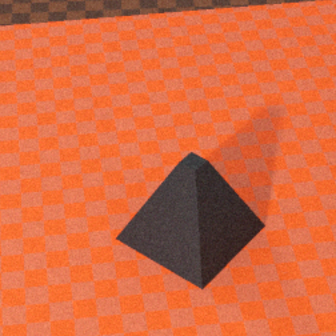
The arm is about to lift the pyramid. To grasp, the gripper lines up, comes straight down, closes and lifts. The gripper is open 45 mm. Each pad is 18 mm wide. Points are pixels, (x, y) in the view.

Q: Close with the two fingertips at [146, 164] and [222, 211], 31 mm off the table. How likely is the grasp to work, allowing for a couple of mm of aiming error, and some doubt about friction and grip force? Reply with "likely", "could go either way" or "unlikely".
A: could go either way
